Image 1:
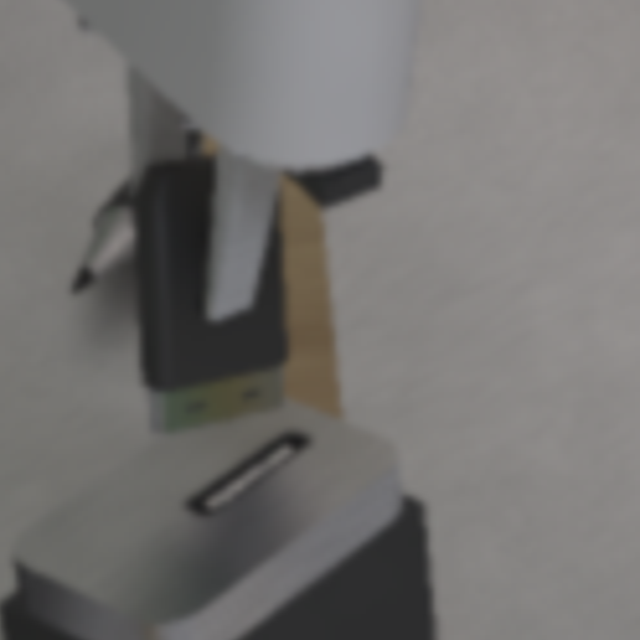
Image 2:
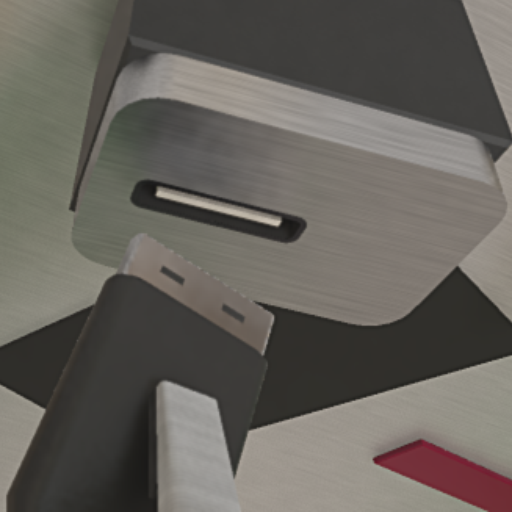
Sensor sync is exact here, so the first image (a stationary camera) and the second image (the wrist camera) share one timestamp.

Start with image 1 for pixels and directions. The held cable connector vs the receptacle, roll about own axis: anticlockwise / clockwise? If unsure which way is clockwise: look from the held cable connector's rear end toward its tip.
clockwise
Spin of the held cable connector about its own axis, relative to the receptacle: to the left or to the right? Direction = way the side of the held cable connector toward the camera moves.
left
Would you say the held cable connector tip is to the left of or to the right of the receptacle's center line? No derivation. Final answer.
left
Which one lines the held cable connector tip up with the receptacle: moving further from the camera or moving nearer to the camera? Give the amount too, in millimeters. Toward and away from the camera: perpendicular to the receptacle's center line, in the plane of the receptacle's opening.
nearer, 5 mm
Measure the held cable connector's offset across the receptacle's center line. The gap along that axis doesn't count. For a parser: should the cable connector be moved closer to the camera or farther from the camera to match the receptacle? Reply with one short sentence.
It should be moved closer to the camera.
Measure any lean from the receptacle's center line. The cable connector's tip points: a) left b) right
a
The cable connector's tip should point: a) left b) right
b
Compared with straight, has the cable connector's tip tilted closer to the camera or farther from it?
Closer to the camera.
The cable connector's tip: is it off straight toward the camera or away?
Toward, by 17°.
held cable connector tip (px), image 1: (218, 419)
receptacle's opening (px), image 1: (249, 472)
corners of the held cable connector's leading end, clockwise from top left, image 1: (148, 431), (274, 402), (287, 406), (160, 436)
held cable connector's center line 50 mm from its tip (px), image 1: (204, 161)
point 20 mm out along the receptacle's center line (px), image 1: (239, 382)
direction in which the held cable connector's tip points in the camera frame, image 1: [0.05, 1.00, 0.03]
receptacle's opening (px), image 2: (218, 212)
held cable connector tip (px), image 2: (203, 278)
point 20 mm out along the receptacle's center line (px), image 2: (217, 310)
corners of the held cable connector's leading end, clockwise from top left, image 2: (129, 239), (141, 230), (277, 316), (261, 322)
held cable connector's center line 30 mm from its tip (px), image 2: (141, 444)
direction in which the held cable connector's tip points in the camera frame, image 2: [0.36, -0.73, 0.58]
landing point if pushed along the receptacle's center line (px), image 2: (204, 235)
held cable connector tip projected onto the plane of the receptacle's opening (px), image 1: (223, 460)
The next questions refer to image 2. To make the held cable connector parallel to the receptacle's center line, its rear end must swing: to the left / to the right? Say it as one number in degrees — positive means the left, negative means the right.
-17
